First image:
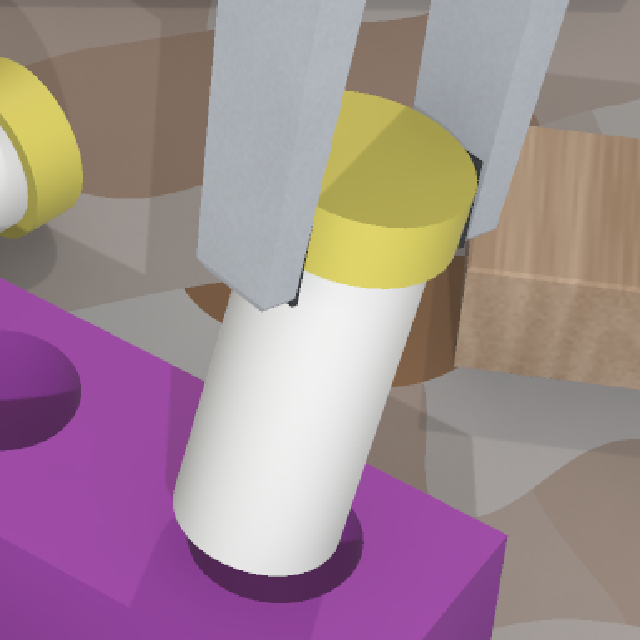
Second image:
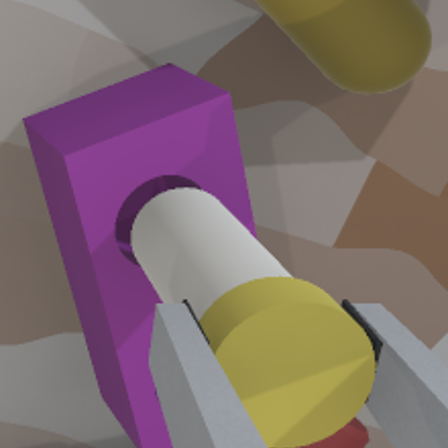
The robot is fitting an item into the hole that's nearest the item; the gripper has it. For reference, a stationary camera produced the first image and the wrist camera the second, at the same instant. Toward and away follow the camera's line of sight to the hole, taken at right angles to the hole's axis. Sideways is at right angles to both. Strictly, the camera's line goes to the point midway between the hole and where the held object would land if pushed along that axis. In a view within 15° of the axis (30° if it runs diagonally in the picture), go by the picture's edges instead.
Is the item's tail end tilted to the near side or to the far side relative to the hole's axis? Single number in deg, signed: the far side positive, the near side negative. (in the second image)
-10

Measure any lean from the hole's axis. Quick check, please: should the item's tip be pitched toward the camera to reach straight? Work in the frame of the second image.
Yes

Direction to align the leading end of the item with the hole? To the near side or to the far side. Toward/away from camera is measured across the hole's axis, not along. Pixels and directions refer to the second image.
Near side

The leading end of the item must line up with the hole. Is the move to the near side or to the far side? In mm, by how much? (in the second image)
3.0 mm to the near side
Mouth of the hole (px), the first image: x=274, y=535
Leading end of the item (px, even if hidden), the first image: x=255, y=519
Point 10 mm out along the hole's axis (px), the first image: x=279, y=488
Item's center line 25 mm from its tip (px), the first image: x=295, y=389
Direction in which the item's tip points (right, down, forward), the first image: [-0.18, 0.79, 0.58]
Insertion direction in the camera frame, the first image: [-0.01, 0.75, 0.66]
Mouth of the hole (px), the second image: x=162, y=222
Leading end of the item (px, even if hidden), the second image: x=179, y=233
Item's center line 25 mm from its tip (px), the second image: x=213, y=277
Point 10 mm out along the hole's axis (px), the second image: x=182, y=239
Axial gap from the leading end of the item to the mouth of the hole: 3.9 mm
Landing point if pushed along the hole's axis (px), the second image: x=172, y=226
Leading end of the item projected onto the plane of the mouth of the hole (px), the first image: x=253, y=537
